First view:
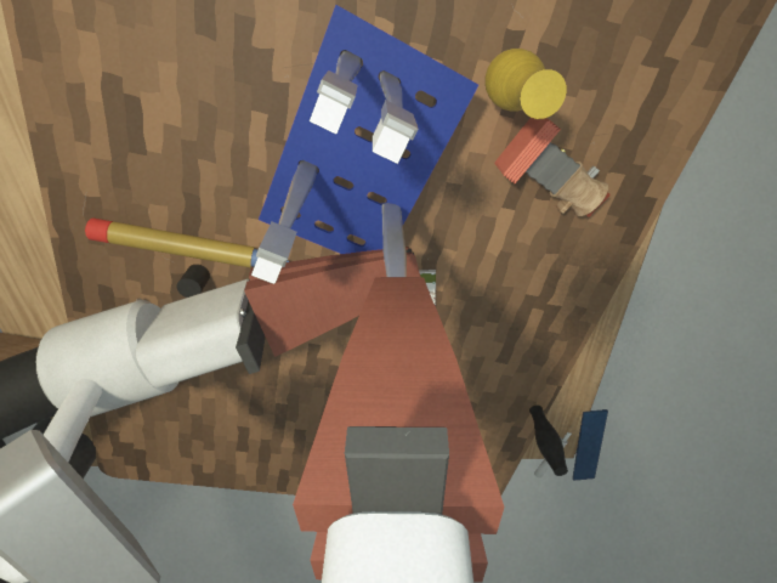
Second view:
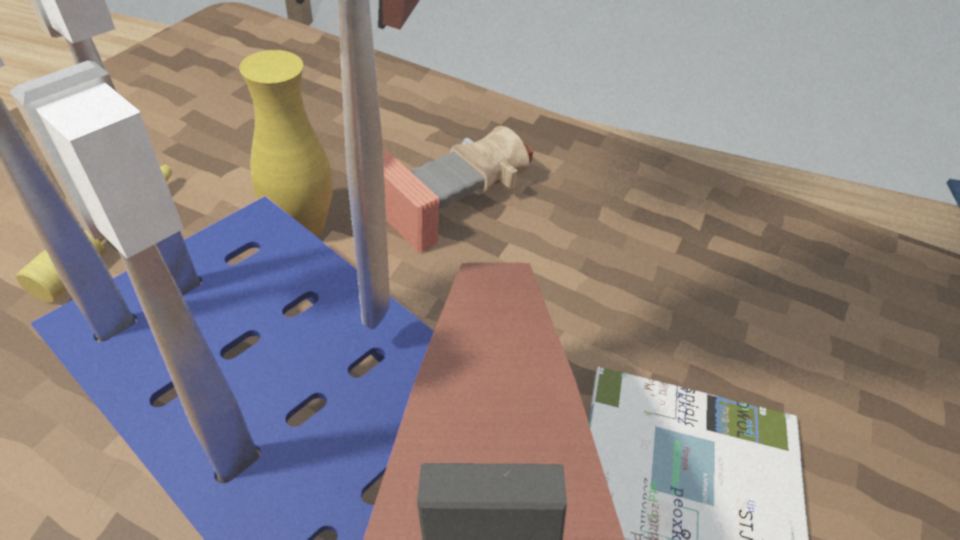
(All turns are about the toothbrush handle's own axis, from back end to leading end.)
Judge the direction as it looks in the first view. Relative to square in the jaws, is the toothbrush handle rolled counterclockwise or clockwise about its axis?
clockwise
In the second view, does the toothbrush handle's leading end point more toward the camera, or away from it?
away
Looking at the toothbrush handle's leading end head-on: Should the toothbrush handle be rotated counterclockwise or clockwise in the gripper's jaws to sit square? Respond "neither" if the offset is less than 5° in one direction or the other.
clockwise
